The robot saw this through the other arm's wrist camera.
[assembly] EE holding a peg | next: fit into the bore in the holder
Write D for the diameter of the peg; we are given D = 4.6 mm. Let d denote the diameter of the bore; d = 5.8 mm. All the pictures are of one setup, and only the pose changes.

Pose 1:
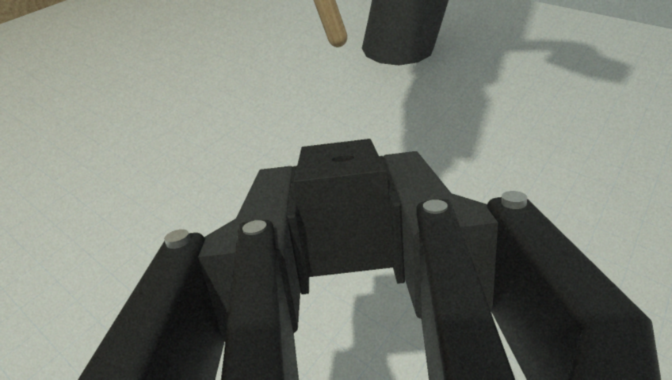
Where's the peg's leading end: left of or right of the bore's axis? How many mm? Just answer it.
Right, 2.5 mm

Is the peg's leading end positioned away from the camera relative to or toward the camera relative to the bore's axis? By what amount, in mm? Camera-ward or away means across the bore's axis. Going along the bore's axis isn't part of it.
Toward, 0.2 mm

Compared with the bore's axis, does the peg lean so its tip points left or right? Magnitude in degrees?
Right, 14.3°

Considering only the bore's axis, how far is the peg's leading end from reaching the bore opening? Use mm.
26.6 mm

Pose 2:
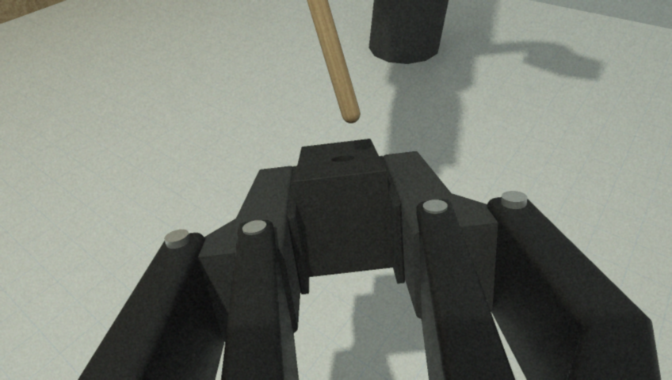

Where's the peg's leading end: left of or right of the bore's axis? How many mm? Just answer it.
Right, 3.6 mm

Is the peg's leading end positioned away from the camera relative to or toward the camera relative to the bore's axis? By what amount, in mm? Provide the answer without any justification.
Toward, 1.0 mm

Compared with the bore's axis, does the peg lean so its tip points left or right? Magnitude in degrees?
Right, 10.7°

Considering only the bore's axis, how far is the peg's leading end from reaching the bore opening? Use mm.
8.8 mm
